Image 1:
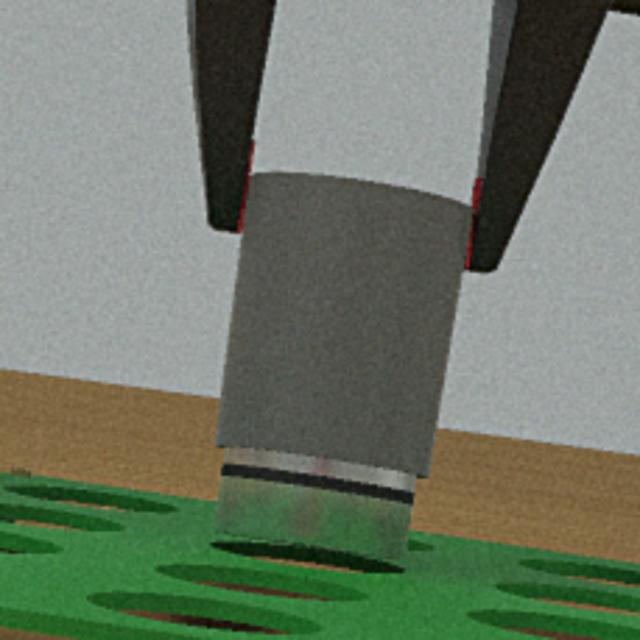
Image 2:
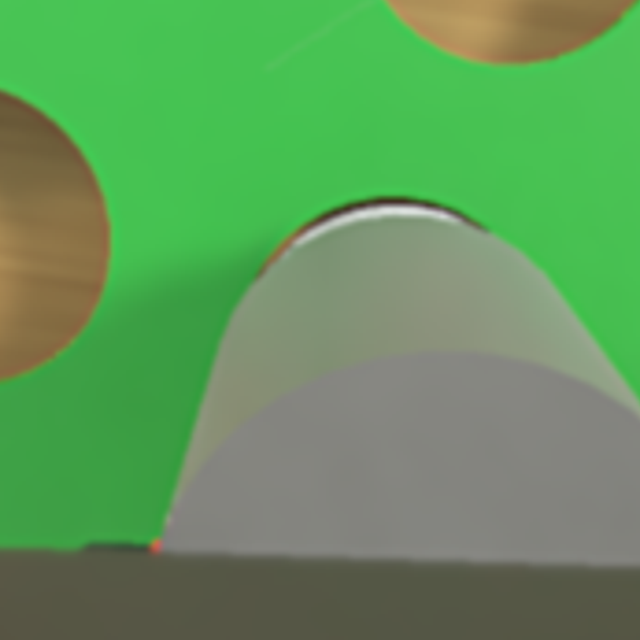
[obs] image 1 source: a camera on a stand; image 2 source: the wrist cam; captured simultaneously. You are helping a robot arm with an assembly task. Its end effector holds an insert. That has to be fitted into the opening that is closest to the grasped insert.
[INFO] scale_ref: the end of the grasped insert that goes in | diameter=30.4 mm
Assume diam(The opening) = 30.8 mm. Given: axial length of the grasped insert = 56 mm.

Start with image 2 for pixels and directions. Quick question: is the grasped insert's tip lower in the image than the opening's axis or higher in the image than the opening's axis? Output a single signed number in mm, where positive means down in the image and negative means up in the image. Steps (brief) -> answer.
Tip at (392, 353), opening at (389, 348)
Gap along the axis ≈ 1.7 mm
Pushed straight in, it lands at (390, 350)
Its miss has a component of 1.3 px down in the image
Scale that way ≈ 9.66 px/mm
Offset = 1.3 / 9.66 = 0.1 mm
Answer: 0.1

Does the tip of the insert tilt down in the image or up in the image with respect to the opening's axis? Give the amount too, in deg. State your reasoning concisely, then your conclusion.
Tip at (392, 353)
30 mm back along its center line: (411, 466)
If it were straight, that would be at (424, 430)
The difference has a component of 37.2 px down in the image
At about 12.1 px/mm, that's 37.2 / 12.1 = 3.1 mm
Its rear end leans asin(3.1 / 30) = 6° that way, so its tip points up in the image
Answer: up, 6 deg

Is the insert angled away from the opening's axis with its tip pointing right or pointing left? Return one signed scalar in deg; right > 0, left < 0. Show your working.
Tip at (392, 353)
30 mm back along its center line: (411, 466)
If it were straight, that would be at (424, 430)
The difference has a component of 11.6 px left
At about 12.56 px/mm, that's 11.6 / 12.56 = 0.9 mm
Its rear end leans asin(0.9 / 30) = 2° that way, so its tip points right
Answer: 2
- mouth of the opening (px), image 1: (307, 557)
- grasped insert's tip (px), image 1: (308, 546)
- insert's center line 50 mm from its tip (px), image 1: (355, 232)
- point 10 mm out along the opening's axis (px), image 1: (316, 493)
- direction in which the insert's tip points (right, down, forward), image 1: [-0.15, 0.98, -0.15]
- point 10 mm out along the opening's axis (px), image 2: (398, 369)
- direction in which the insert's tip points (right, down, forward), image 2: [0.03, -0.33, 0.94]
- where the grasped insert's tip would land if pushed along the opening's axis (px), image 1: (306, 556)
